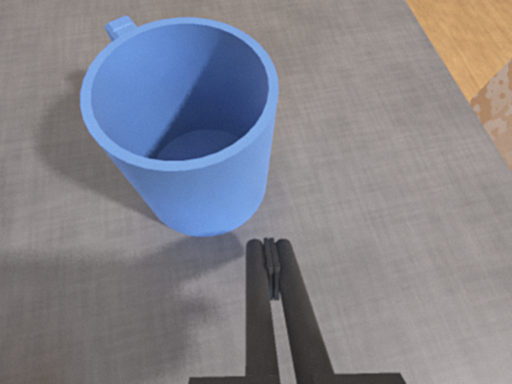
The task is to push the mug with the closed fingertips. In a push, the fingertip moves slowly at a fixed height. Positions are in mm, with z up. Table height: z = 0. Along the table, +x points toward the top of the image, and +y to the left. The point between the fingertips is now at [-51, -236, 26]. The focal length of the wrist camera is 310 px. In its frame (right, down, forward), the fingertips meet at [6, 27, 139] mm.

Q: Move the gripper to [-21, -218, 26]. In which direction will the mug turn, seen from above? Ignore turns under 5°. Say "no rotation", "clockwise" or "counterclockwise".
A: no rotation
